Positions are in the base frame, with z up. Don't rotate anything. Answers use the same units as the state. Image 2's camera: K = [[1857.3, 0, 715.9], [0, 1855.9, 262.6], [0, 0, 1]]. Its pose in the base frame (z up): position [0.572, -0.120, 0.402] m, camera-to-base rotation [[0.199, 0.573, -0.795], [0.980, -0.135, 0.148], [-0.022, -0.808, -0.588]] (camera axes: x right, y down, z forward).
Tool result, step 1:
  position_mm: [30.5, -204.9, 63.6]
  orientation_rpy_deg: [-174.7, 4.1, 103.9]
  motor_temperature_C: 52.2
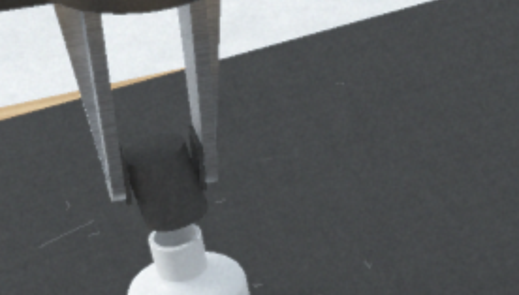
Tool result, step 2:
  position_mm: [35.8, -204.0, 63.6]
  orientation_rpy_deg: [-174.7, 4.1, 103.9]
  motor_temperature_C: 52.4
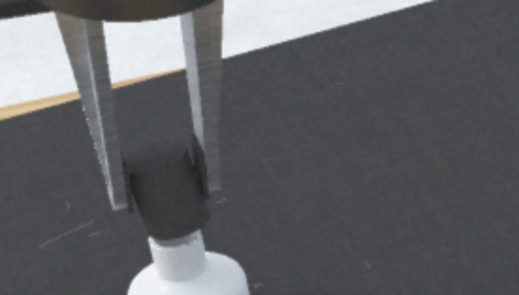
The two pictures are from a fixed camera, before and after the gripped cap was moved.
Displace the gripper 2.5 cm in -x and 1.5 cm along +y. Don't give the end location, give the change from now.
[-25.0, 15.0, 0.0]
